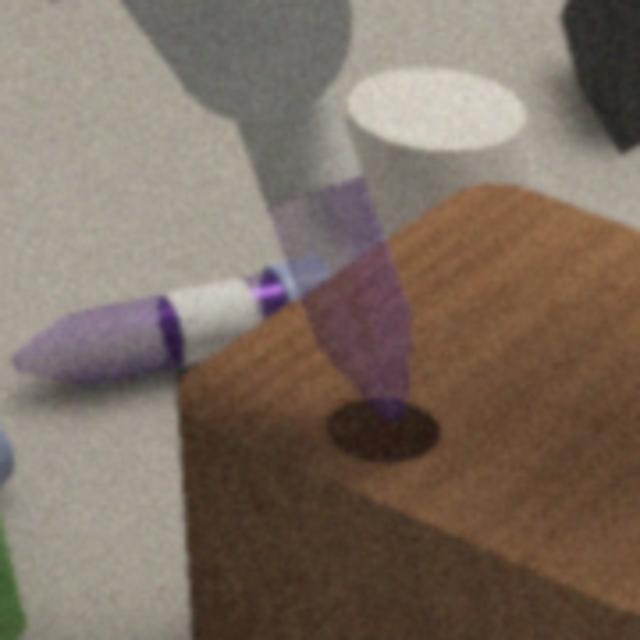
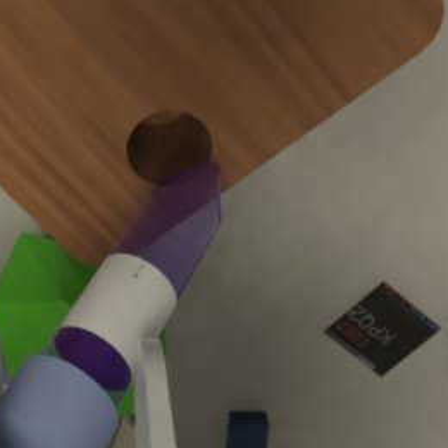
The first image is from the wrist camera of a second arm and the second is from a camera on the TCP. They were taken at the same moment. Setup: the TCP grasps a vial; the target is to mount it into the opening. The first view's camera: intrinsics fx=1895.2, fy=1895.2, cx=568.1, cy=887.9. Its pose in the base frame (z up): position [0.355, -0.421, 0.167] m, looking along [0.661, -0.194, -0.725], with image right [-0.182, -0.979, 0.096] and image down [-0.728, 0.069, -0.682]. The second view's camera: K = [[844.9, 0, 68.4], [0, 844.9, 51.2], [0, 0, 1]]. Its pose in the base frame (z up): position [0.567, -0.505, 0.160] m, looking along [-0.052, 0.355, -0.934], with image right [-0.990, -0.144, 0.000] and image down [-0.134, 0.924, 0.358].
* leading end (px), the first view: x=395, y=417
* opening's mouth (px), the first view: x=383, y=429
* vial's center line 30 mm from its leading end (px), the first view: x=297, y=143
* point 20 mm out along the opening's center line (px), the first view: x=387, y=270
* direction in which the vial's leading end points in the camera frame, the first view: [0.31, 0.88, 0.36]
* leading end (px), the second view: x=211, y=166
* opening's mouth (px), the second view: x=169, y=148
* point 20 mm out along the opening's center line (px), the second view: x=185, y=217
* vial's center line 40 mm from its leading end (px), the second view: x=81, y=376
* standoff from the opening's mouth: 5 mm
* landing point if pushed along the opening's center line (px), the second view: x=206, y=150
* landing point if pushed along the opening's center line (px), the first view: x=394, y=458
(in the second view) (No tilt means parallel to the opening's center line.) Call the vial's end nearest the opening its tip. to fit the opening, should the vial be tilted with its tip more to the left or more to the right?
left
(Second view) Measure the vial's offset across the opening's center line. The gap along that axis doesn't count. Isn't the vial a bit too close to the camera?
No
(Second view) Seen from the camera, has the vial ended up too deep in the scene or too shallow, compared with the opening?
Too deep
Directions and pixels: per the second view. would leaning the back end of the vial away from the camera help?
no
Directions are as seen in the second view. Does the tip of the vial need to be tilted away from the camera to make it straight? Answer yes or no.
yes
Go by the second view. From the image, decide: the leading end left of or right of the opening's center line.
right
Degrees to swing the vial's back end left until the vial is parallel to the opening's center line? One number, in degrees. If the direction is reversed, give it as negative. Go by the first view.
-22
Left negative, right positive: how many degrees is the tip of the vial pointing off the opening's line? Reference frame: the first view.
22°
